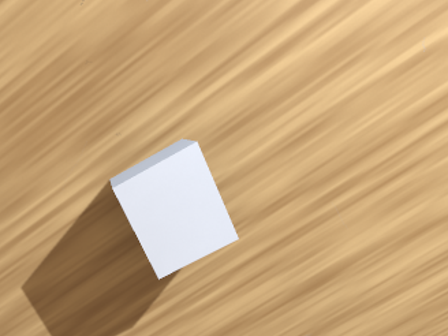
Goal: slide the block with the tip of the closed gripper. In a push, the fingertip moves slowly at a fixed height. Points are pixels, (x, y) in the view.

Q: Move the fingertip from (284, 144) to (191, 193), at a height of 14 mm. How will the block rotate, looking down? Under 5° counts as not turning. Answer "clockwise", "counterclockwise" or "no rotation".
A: no rotation
